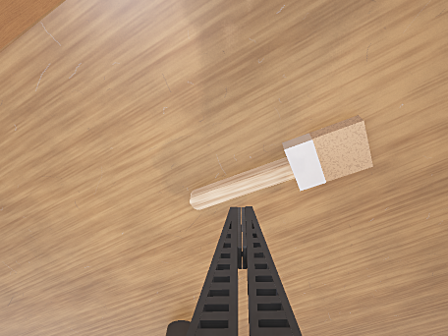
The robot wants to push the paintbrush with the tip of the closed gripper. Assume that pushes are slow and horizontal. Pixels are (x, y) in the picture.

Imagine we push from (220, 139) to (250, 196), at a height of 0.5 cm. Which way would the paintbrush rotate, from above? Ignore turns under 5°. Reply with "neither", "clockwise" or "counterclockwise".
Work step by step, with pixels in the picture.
In the picture, it goes mostly down.
The center of mass is at (292, 166).
The push's line passes left of the center of mass.
Pushing down, left of the center of mass, turns it counterclockwise.
Answer: counterclockwise
